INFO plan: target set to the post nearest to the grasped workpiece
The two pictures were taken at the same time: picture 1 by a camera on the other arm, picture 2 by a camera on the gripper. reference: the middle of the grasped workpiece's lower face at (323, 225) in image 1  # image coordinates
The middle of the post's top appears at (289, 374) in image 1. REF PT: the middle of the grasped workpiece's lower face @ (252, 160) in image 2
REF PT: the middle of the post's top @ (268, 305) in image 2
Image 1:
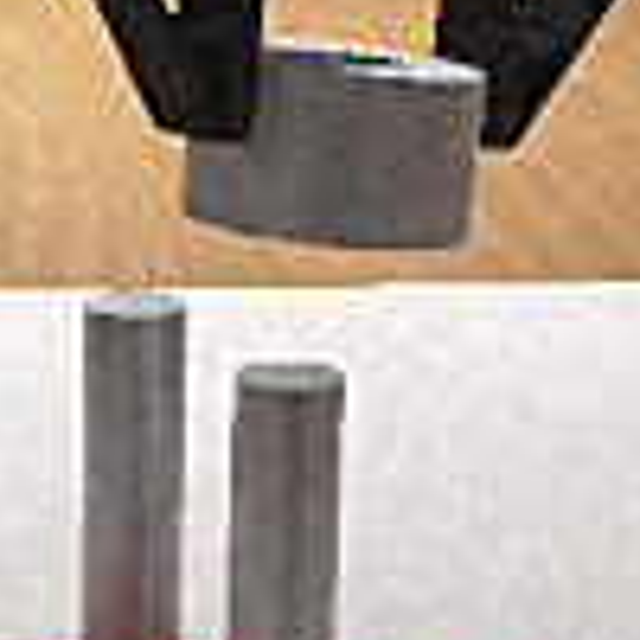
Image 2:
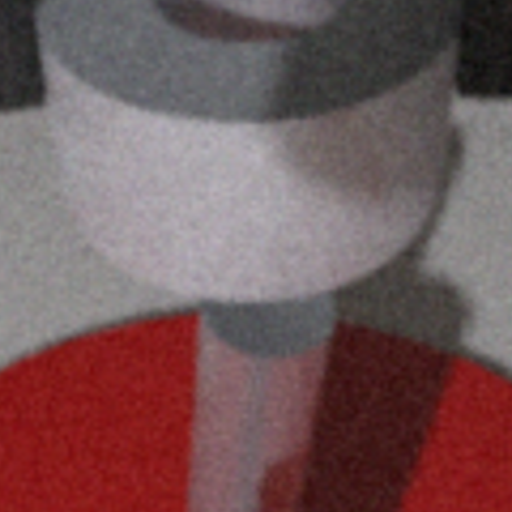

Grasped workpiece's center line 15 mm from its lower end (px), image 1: (338, 81)
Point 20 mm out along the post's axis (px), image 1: (295, 186)
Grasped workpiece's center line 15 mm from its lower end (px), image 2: (249, 9)
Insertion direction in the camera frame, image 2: [-0.14, 0.58, 0.80]
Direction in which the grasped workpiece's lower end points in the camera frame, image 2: [-0.04, 0.57, 0.82]
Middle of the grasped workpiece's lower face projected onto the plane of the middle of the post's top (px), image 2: (237, 292)
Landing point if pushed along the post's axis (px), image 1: (318, 374)

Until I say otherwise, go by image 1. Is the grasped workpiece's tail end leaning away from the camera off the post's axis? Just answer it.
Yes

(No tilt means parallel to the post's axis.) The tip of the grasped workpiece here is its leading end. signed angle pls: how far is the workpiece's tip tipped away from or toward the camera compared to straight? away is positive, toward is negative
-4°

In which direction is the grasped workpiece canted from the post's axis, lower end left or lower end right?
Left

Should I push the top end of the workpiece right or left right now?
Left

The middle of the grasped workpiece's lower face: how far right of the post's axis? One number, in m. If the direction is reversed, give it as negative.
0.0030

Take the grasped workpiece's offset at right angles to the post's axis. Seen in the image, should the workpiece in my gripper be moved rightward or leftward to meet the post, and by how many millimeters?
Leftward, 3.0 mm

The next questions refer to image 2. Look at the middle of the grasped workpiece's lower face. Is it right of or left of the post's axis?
Left

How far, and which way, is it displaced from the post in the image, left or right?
2.8 mm left
